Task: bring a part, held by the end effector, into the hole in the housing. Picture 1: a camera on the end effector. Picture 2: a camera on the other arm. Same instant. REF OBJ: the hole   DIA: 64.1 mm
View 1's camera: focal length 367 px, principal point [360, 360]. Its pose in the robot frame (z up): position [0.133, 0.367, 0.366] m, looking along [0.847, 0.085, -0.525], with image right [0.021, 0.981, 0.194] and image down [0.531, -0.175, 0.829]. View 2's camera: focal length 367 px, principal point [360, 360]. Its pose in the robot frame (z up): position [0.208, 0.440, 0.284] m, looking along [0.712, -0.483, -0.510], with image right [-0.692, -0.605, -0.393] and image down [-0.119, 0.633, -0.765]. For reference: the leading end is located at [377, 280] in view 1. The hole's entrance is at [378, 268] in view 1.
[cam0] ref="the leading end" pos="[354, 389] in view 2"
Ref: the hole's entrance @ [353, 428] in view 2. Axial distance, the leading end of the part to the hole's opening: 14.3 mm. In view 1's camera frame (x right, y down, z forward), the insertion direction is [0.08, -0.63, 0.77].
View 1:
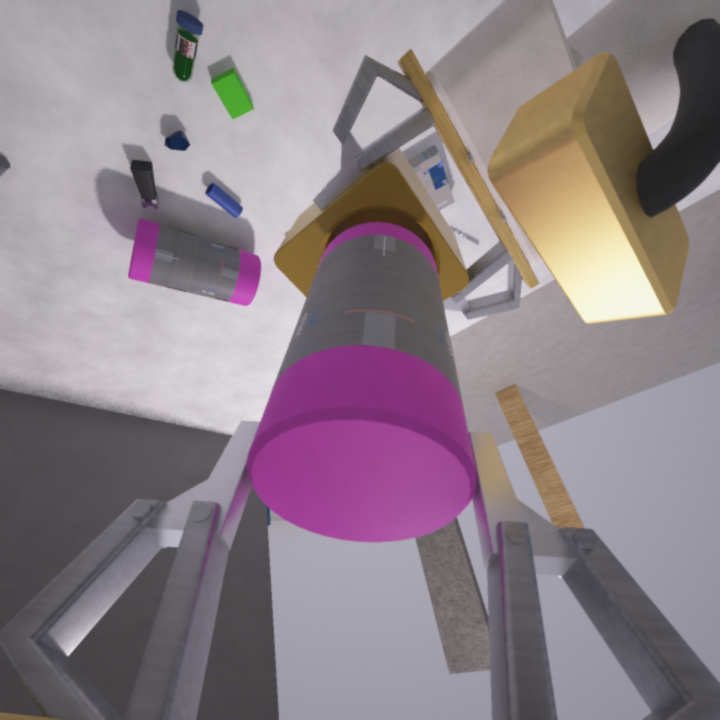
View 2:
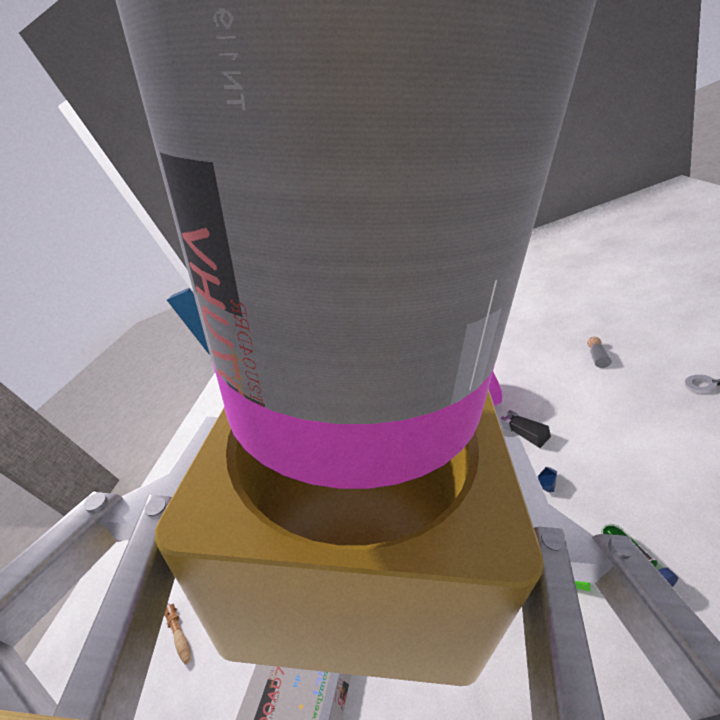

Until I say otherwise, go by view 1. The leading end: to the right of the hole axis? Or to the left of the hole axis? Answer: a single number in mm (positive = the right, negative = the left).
-0.2
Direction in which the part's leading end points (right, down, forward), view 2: [-0.01, 0.82, 0.57]
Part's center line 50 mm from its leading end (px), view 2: [355, 172]
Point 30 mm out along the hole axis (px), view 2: [353, 336]
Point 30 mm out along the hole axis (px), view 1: [376, 295]
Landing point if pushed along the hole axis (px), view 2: [354, 428]
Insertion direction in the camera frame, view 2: [-0.01, 0.82, 0.57]
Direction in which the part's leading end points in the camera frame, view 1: [0.08, -0.63, 0.77]
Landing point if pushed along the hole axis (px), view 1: [378, 268]
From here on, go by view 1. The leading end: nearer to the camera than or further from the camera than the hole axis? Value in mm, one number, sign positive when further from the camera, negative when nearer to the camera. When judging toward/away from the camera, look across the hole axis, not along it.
-0.1
